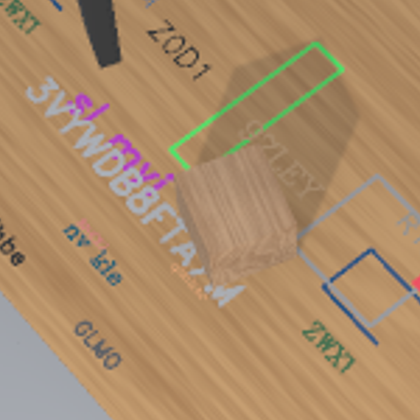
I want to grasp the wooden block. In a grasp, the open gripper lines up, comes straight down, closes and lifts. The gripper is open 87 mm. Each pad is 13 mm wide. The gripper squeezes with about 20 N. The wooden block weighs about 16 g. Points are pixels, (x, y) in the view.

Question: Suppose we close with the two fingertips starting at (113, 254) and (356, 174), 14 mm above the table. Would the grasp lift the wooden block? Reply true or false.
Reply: true
